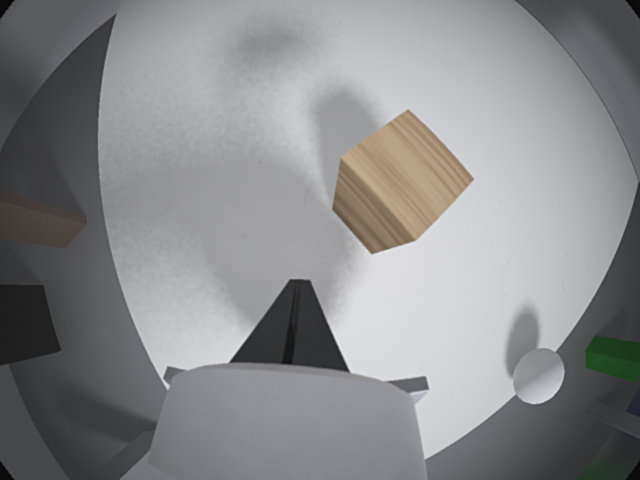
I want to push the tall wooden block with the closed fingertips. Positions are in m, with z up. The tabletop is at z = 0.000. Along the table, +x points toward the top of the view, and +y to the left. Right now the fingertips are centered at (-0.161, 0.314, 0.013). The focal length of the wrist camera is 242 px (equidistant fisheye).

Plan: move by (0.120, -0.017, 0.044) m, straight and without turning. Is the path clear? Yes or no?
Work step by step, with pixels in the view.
Path of the gripper's tip: (300, 287) to (334, 27)
Height above the table: 0.013 m to 0.057 m
After 0.050 m, a finger hits the tall wooden block at (339, 171).
Answer: No
